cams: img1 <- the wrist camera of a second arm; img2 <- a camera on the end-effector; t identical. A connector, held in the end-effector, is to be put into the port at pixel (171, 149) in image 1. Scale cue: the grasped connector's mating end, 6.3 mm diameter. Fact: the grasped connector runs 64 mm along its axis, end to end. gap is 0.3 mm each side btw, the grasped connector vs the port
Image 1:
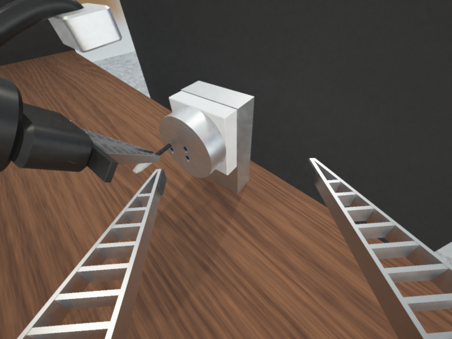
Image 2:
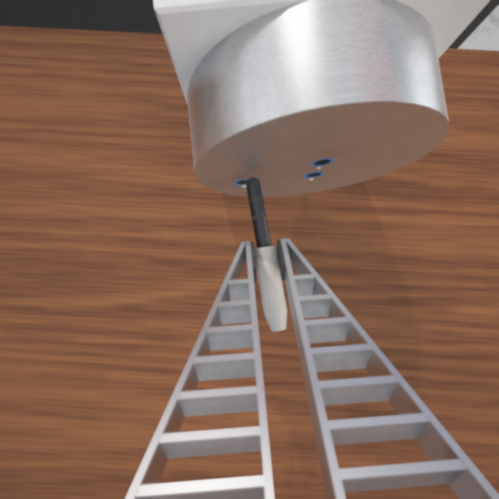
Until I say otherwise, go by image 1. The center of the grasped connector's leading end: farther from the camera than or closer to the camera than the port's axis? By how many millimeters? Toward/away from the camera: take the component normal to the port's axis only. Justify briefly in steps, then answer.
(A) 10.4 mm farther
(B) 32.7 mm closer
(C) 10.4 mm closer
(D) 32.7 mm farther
Image 1: leading end at [170, 144], port at [171, 149]
Image 2: leading end at [252, 178], port at [243, 182]
Let g be the gap along the axis, d the offset away from image 1's camera, and s the offset downward in image 1
s ≈ -6.7 mm
In image 1 it looks -2.3 mm out along the axis: 0.9 g + 0.43 d = -2.3
In image 2 it looks 3.7 mm across the axis (right is positive): -0.77 d + 0.64 s = 3.7
Solving: g = 2.4 mm, d = -10.4 mm
So: C

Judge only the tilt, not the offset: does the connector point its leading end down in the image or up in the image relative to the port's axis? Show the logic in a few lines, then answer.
Leading end at [170, 144]
50 mm back along its center line: [143, 165]
If it were straight, that would be at [141, 164]
The difference has a component of 1.4 px down in the image
At about 0.79 px/mm, that's 1.4 / 0.79 = 1.8 mm
Its tail end leans asin(1.8 / 50) = 2° that way, so its leading end points up in the image
So: Up

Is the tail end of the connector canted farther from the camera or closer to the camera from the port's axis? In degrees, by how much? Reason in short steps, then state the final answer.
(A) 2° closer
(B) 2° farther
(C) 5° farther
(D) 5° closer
If it were straight, the connector would be seen about 64° from end-on
It's seen about 62° from end-on
Its tail end leans 64 - 62 = 2° closer to the camera, so its leading end points farther from the camera
So: A
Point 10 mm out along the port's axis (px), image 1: [166, 152]
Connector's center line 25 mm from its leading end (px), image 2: [262, 236]
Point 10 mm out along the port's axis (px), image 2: [246, 203]
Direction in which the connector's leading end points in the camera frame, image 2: [-0.17, -0.98, 0.08]
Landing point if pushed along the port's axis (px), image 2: [251, 173]
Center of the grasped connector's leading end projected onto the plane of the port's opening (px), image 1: [171, 143]
